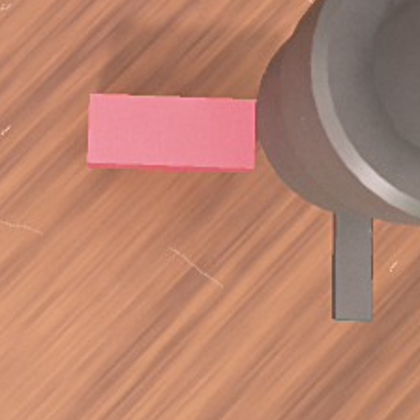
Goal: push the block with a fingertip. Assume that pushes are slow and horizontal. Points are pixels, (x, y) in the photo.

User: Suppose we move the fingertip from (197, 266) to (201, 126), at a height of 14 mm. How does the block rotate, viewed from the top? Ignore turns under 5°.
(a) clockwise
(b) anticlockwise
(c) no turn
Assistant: b

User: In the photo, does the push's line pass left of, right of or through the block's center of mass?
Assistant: Right of it

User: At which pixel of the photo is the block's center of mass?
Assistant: (168, 135)
